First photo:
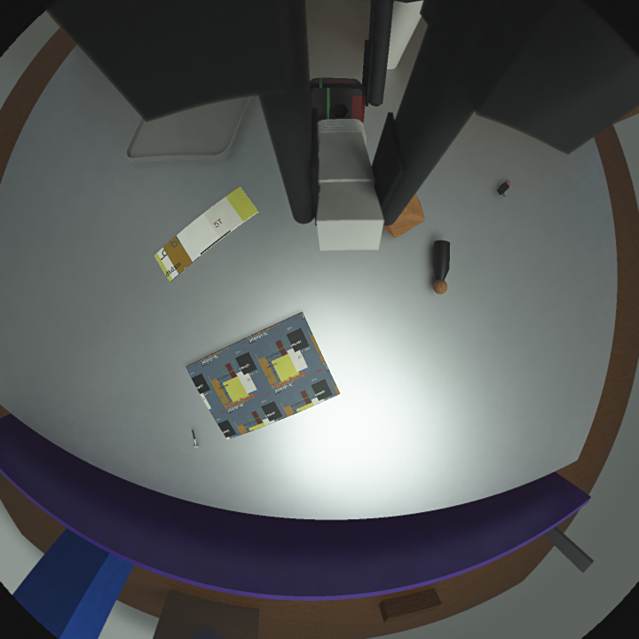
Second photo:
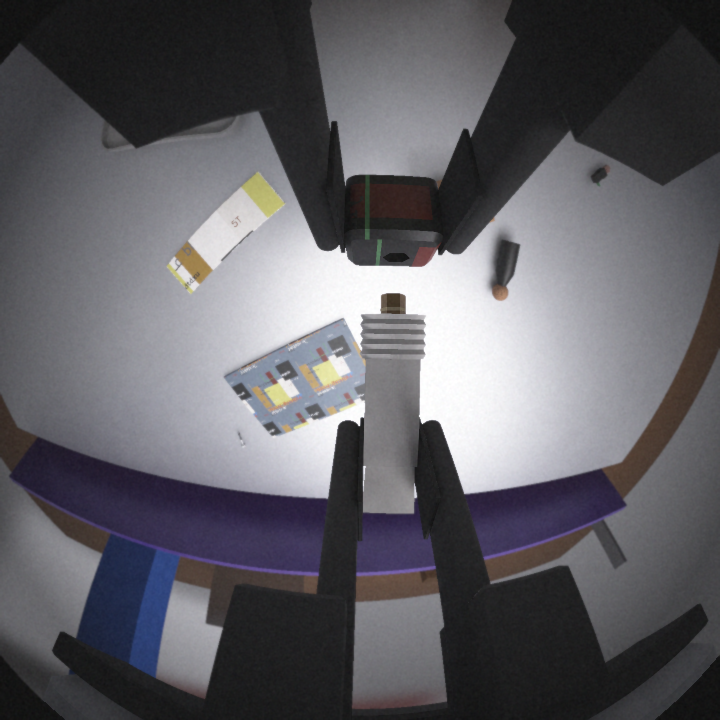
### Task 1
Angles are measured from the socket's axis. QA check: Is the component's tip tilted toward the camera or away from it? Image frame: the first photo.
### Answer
The tip is tilted 5° toward the camera.

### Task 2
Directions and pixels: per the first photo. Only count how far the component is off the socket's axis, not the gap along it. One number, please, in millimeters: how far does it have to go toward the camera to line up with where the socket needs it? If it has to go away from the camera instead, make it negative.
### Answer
+3.8 mm

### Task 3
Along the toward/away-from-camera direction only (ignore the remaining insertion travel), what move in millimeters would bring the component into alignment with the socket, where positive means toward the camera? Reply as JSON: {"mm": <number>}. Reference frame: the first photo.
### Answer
{"mm": 3.8}

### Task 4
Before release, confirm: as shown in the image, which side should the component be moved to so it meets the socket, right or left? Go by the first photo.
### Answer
Right

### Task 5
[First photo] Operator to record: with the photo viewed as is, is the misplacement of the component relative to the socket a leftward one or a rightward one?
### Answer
Leftward
